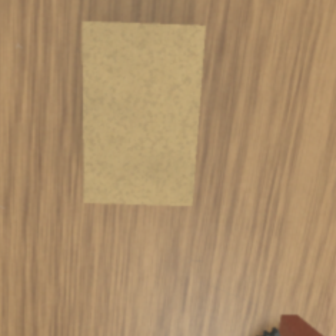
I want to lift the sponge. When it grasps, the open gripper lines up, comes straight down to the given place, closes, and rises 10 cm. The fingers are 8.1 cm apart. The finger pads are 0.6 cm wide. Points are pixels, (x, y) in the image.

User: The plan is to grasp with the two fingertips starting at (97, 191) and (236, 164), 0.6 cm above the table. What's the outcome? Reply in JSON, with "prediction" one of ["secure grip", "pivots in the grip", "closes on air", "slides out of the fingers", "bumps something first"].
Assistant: {"prediction": "bumps something first"}
